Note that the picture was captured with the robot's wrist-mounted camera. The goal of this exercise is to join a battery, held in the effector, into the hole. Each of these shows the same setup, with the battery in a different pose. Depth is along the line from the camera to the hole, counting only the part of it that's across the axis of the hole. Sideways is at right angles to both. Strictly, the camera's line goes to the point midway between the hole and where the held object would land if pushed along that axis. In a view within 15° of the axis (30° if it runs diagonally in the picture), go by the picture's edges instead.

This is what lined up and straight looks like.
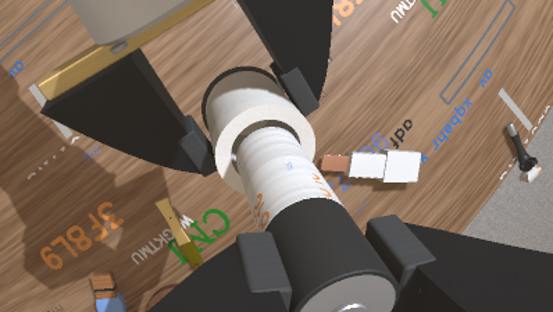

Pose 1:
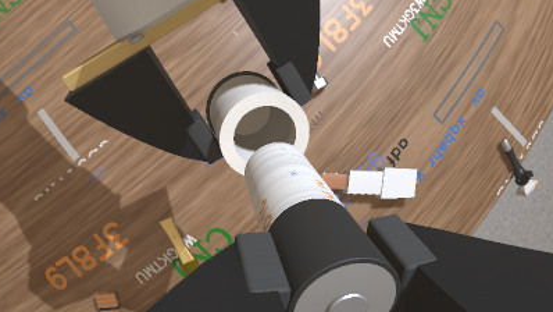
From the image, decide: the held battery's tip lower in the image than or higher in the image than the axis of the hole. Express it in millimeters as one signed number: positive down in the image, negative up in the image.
6

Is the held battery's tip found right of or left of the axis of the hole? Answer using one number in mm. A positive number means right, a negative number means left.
0

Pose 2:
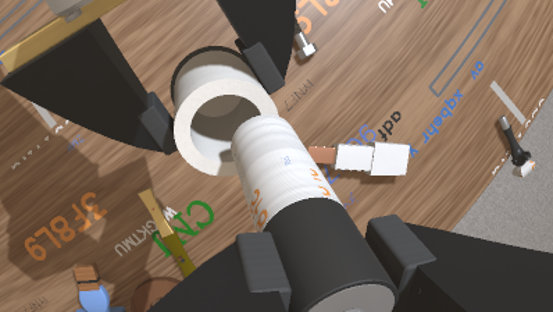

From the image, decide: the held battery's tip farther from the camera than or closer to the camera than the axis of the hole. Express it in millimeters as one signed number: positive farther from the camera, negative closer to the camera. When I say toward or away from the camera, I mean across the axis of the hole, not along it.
7

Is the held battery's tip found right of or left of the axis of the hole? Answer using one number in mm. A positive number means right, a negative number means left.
8

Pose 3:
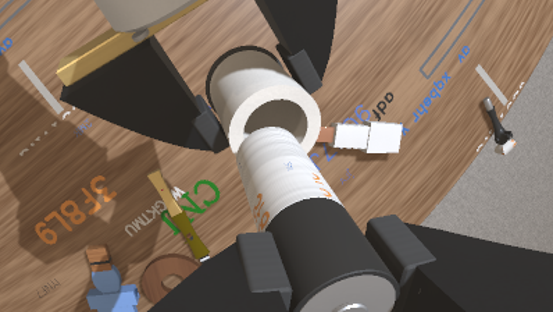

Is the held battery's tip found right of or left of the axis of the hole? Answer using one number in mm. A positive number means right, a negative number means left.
-6

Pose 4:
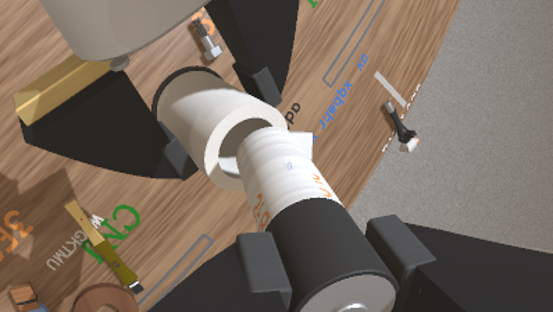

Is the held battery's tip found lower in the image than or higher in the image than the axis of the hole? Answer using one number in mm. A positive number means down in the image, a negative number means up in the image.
-2

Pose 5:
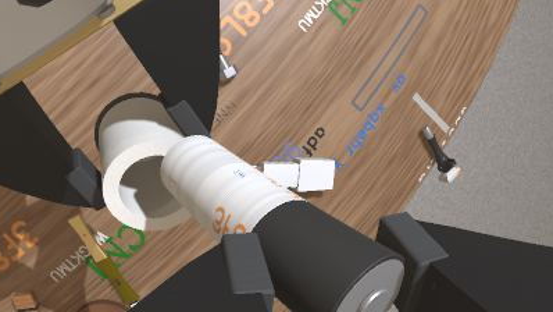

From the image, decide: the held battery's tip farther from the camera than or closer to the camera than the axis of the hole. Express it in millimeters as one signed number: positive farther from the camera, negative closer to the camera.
-4

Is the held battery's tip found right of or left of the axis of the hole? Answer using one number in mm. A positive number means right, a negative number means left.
11

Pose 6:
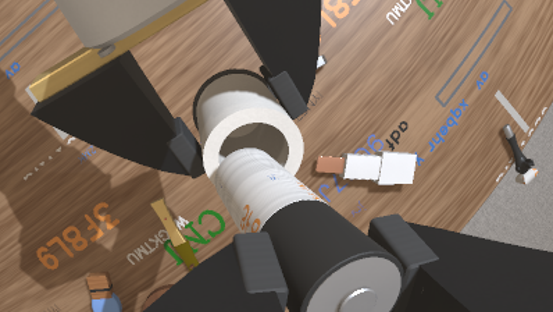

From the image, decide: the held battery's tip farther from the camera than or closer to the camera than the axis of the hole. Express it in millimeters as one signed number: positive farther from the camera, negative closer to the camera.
4

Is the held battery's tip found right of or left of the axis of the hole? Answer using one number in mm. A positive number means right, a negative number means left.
-4

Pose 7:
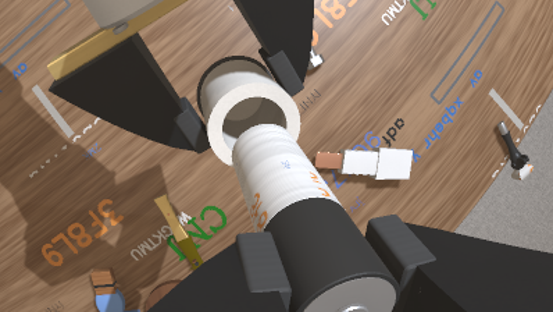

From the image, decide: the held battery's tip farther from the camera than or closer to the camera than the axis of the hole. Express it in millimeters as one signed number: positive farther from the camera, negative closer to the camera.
2

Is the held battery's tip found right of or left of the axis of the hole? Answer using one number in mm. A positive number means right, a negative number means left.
-1
